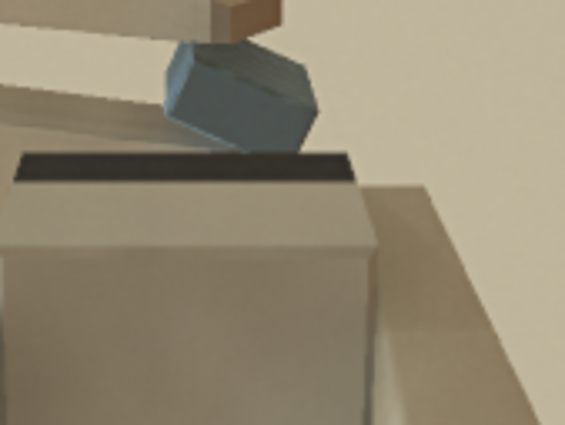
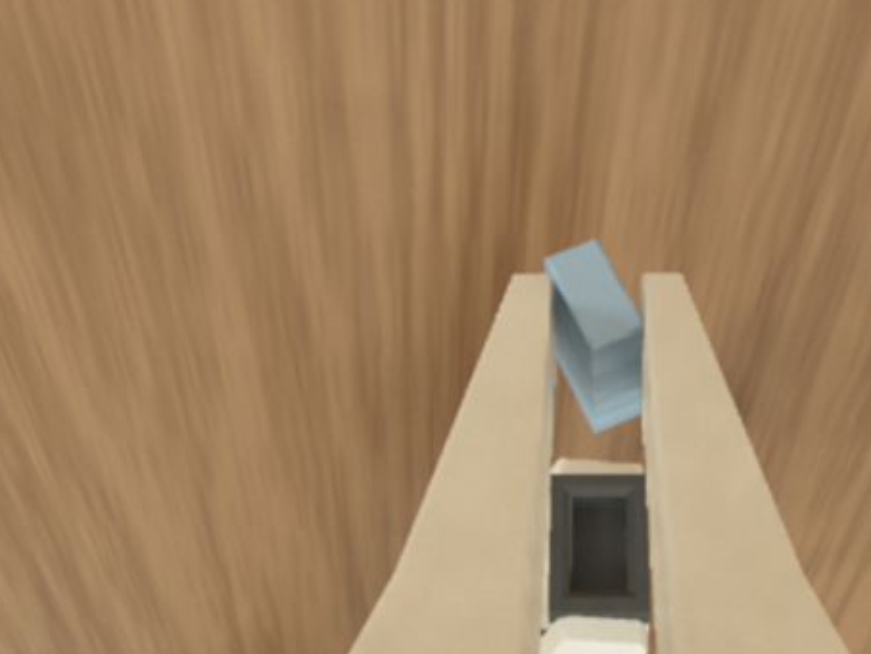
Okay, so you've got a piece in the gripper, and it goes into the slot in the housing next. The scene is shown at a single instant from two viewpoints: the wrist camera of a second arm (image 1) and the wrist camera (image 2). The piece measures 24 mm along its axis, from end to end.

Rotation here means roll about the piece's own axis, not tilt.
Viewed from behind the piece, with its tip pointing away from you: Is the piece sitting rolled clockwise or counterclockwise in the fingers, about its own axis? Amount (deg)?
24.5 deg counterclockwise

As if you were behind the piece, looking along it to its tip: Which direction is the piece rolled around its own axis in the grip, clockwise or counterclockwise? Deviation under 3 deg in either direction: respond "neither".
counterclockwise

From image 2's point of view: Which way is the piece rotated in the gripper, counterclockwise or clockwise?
counterclockwise
